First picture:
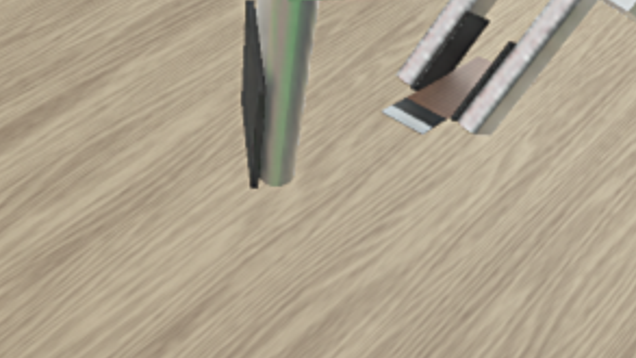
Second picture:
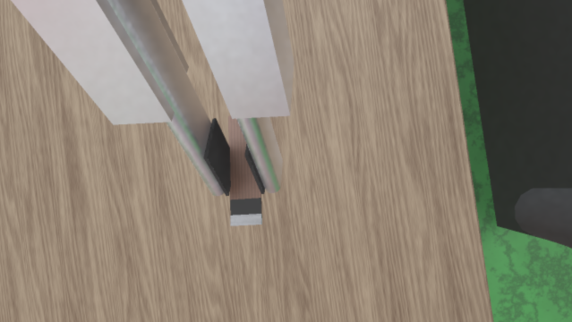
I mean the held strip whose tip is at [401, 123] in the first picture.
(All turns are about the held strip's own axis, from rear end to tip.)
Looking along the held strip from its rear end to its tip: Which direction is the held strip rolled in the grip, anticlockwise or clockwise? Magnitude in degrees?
11° clockwise
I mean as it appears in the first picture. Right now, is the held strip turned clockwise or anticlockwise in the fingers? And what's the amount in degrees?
11° anticlockwise
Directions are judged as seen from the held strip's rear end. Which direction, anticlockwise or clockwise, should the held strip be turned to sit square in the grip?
Anticlockwise
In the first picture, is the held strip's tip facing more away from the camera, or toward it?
Toward
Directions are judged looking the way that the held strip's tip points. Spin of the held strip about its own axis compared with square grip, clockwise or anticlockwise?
Clockwise
